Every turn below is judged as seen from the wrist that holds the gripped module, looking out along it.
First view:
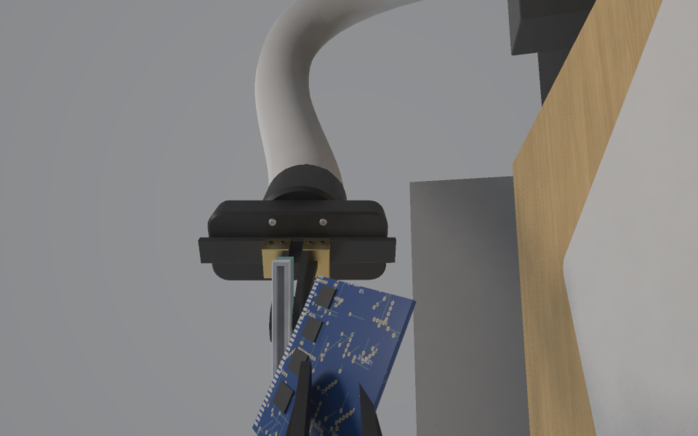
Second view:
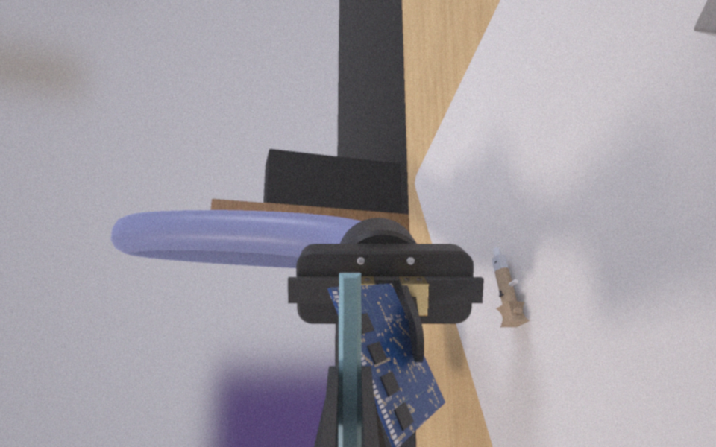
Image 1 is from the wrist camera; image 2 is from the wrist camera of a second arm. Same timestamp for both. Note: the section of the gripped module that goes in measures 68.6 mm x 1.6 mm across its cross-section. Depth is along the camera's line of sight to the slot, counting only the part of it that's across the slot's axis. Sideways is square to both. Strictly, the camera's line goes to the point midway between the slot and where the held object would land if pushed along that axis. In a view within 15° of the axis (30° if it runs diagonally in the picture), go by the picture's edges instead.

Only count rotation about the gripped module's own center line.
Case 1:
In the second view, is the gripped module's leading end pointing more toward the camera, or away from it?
Toward
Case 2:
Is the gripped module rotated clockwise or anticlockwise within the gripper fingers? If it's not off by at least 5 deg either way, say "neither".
Clockwise
